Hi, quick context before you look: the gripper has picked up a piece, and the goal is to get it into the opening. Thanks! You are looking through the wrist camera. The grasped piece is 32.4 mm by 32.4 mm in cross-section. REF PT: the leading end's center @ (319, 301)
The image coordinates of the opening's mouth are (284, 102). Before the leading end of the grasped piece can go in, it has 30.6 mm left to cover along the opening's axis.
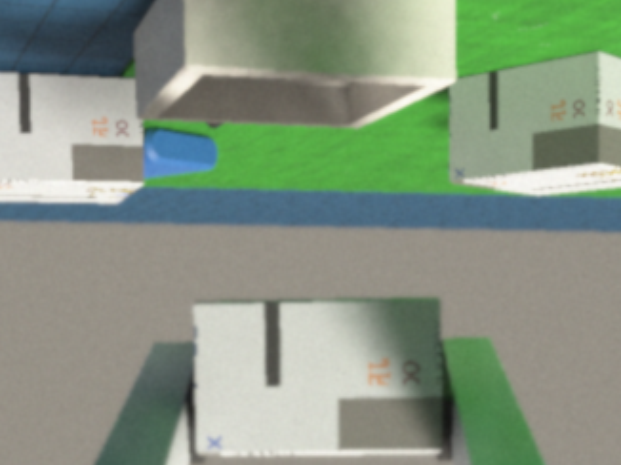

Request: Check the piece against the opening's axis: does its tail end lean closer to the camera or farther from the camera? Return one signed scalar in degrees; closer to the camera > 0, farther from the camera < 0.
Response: 0
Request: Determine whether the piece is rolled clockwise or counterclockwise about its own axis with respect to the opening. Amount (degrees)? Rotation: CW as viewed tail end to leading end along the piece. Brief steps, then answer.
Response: Across its leading end, its midline runs from (210, 303) to (428, 299)
Matched to the opening, that would run from (213, 302) to (419, 300)
So it's rolled about 20° counterclockwise
So: 20° counterclockwise
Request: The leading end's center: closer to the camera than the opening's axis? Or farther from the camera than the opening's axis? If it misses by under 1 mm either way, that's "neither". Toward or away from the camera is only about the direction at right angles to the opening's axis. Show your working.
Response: Leading end at (319, 301), opening at (284, 102)
Gap along the axis ≈ 30.6 mm
Pushed straight in, it lands at (316, 87)
Its miss has a component of 14.5 px closer to the camera
Scale that way ≈ 1.35 px/mm
Offset = 14.5 / 1.35 = 10.7 mm
So: Closer
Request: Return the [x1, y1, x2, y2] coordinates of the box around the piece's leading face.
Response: [197, 297, 437, 305]
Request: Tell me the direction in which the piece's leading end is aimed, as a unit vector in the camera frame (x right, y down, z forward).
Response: [-0.02, -1.00, -0.06]
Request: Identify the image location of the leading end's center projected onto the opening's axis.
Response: (287, 303)
